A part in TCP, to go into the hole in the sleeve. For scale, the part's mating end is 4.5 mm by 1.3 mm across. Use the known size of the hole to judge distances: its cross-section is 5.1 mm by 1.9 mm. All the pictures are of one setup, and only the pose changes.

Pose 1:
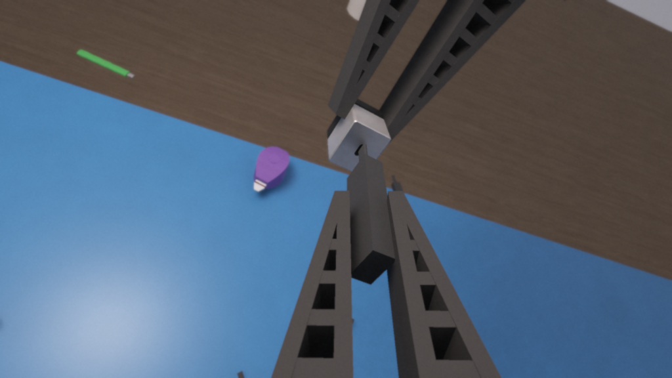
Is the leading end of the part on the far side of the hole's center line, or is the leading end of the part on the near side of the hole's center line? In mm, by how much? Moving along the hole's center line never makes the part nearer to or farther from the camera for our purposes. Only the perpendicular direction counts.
Near side, 1 mm
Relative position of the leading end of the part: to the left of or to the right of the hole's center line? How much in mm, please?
Right, 1 mm
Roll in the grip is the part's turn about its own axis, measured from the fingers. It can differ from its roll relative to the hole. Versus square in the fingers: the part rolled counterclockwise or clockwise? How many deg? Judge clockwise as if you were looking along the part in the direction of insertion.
Clockwise, 29.2°
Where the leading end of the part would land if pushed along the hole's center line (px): (362, 146)
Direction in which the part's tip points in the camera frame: [0.02, -0.63, 0.77]

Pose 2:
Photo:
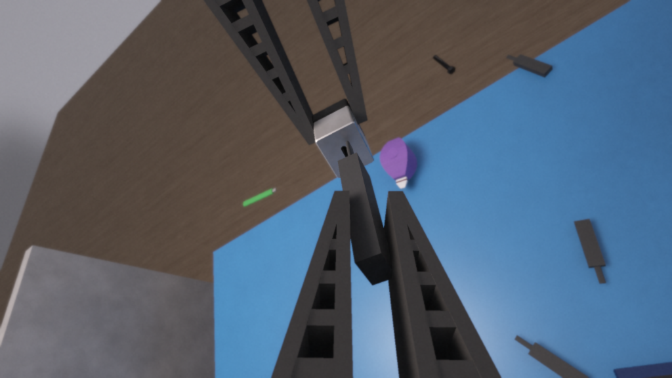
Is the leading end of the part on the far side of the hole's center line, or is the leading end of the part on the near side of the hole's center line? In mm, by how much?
Near side, 3 mm
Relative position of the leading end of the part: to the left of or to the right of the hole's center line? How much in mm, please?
Right, 2 mm
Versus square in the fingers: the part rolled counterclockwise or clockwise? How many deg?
Counterclockwise, 25.4°
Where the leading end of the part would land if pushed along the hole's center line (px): (348, 142)
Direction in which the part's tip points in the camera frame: [-0.10, -0.66, 0.74]

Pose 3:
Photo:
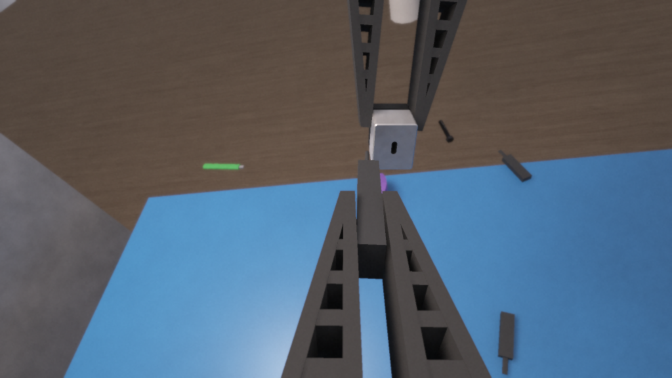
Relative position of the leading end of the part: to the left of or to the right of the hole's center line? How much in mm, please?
Left, 10 mm
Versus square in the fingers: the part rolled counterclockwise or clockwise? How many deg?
0.0°
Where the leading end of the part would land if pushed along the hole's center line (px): (365, 148)
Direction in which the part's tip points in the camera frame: [0.06, -0.55, 0.83]
